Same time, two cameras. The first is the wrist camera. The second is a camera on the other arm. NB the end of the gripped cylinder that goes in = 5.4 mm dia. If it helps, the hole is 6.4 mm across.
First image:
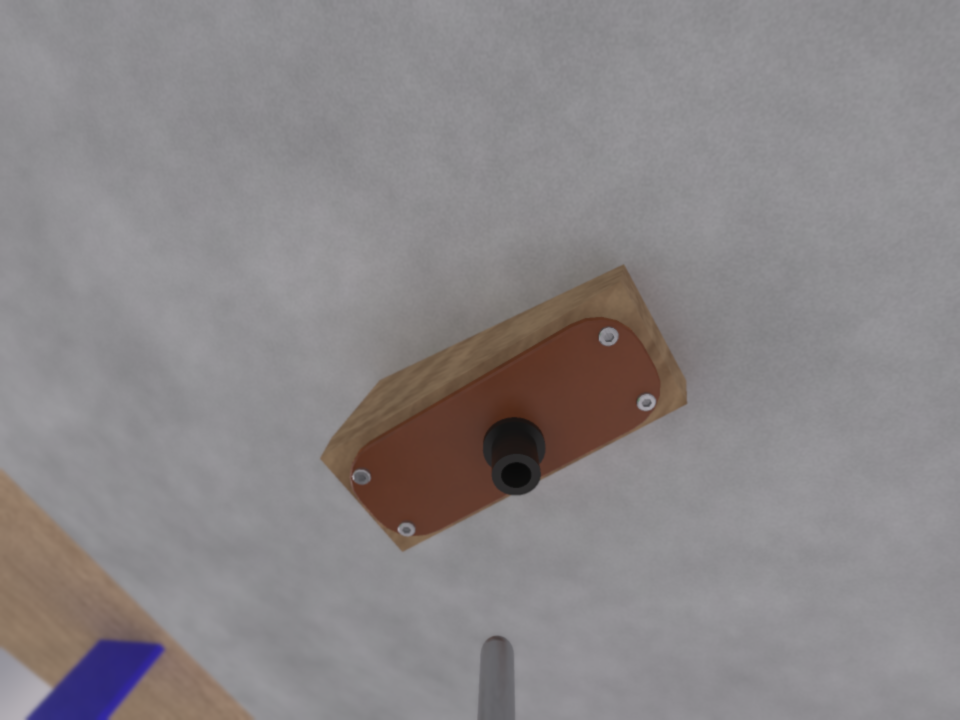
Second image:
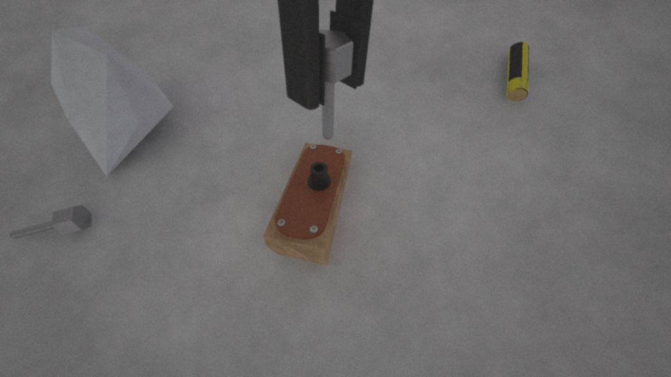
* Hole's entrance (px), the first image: (516, 475)
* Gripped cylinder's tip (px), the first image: (497, 639)
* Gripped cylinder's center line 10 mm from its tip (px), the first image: (496, 699)
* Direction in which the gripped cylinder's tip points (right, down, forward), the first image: [0.03, -0.38, 0.93]
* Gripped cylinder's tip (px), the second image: (328, 138)
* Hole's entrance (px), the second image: (319, 167)
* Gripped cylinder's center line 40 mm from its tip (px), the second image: (328, 54)
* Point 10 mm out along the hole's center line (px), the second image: (318, 155)
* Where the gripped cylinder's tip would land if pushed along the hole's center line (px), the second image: (327, 181)
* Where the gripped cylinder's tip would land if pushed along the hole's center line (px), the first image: (495, 518)
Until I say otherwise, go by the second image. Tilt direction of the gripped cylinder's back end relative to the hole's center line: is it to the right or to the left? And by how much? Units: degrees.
Left, 1°
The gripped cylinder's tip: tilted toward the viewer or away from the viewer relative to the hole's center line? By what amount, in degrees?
Away, 1°
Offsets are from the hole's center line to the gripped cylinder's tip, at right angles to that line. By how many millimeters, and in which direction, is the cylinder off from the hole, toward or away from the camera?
10.9 mm toward the camera
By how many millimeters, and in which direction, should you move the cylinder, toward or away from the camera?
10.9 mm away from the camera
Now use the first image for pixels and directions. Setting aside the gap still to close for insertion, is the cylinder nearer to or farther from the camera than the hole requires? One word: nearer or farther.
farther
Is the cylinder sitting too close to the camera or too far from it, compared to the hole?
Too far
